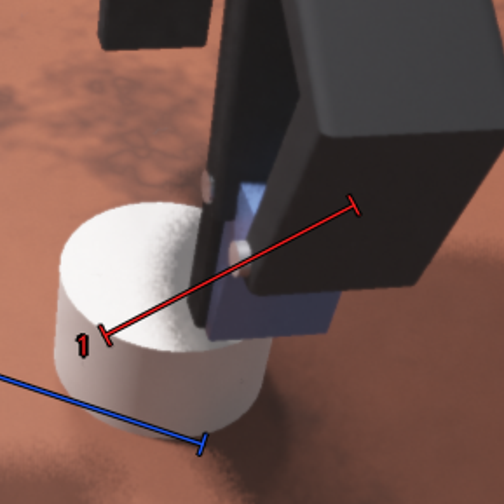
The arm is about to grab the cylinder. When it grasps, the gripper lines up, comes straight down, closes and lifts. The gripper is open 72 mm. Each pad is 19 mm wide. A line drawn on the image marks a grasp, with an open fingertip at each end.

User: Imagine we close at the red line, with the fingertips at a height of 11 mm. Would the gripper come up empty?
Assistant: Yes
